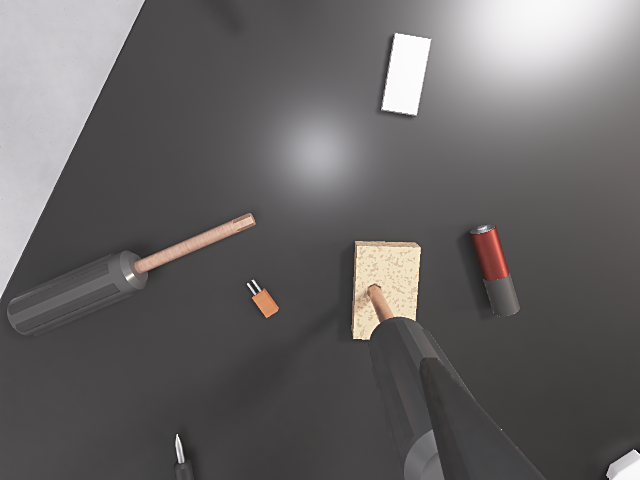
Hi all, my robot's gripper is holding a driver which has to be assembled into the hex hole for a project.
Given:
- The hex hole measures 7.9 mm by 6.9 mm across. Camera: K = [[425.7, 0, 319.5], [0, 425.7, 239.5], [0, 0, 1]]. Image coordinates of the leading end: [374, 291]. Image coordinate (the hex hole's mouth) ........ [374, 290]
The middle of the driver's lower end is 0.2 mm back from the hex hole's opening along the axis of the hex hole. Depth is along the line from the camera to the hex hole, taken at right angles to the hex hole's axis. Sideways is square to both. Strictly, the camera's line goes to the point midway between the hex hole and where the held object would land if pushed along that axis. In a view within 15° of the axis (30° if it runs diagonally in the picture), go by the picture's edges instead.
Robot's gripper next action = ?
It's lined up and straight, so guide it straight in.
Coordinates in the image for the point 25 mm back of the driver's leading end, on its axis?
[380, 305]
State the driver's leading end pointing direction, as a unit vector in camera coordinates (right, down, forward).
[0.00, -0.17, 0.99]
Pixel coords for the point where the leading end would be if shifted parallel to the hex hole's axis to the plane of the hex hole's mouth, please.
[374, 290]
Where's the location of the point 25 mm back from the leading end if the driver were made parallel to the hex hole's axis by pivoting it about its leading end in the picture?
[380, 307]
